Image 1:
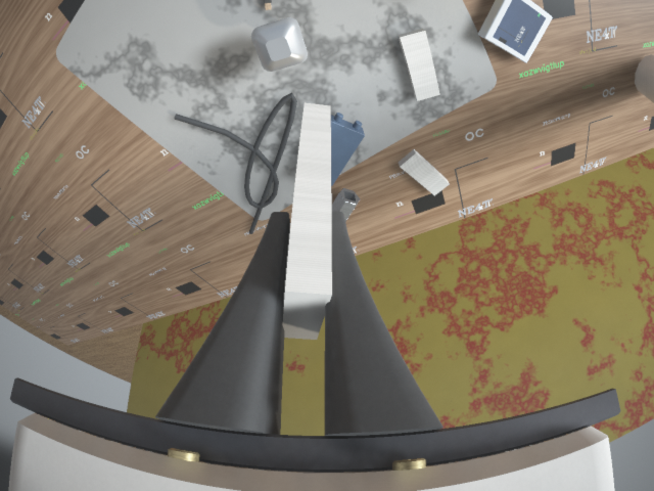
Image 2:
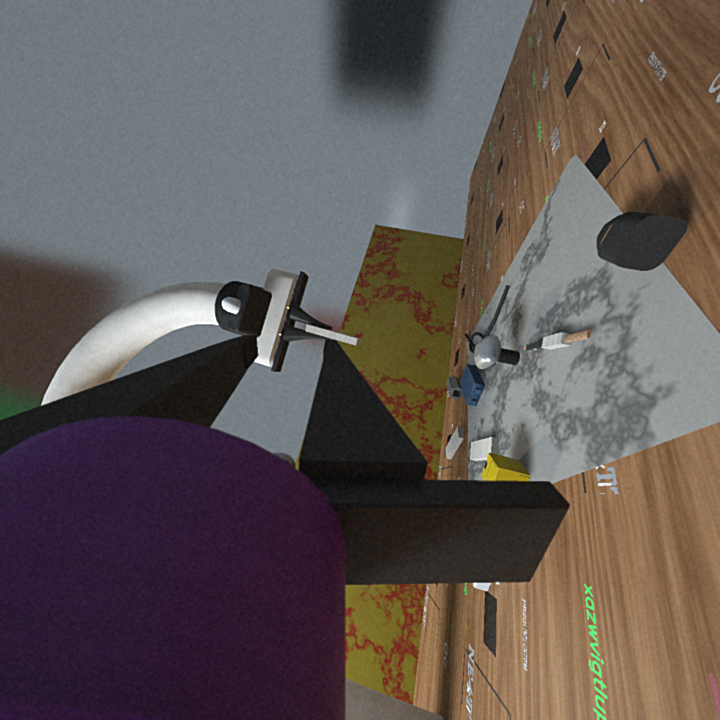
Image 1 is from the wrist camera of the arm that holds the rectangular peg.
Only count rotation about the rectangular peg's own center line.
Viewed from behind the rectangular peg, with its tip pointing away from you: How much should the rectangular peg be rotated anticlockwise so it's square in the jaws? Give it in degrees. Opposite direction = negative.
9
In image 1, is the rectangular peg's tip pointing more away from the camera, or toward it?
Away
